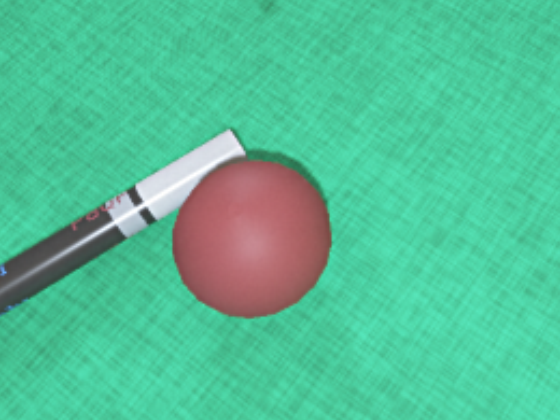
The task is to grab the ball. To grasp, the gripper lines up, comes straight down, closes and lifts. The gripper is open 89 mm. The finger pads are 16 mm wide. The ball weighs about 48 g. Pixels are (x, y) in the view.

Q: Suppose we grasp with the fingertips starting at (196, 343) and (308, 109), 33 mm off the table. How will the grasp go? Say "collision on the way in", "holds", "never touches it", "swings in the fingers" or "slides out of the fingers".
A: holds
